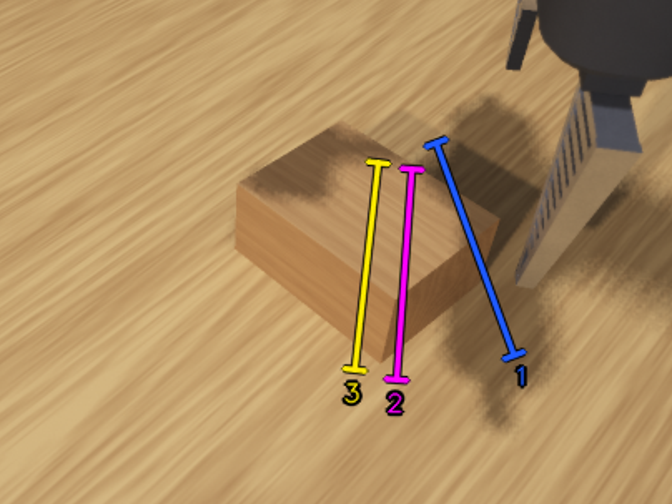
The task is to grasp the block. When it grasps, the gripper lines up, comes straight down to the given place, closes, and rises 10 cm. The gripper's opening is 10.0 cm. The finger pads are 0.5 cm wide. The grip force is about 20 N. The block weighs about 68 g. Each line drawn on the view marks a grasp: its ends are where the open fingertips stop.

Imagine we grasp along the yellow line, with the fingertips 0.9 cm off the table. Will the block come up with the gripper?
Yes
